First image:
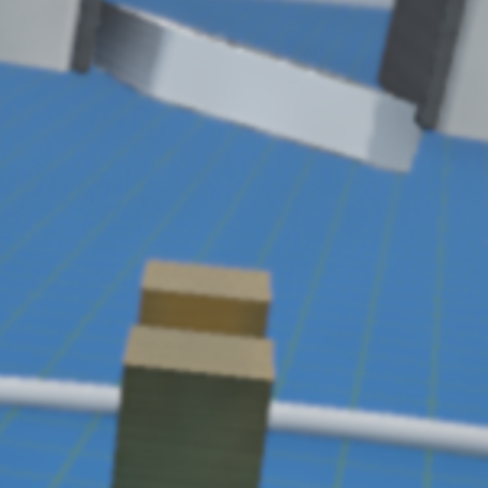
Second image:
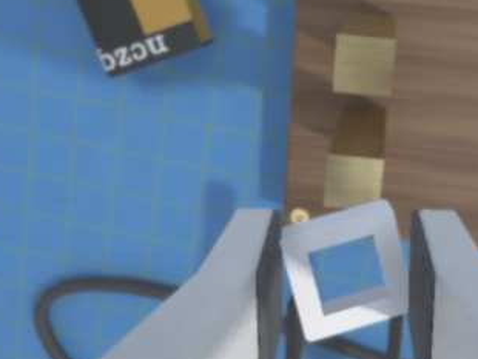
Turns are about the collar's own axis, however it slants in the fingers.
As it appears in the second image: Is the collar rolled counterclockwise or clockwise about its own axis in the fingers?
counterclockwise

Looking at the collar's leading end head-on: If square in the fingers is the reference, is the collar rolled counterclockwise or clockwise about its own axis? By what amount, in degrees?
clockwise, 14 degrees

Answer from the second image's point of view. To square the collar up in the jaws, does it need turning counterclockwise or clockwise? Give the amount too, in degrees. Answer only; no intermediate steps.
clockwise, 14 degrees

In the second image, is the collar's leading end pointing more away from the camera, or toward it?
away
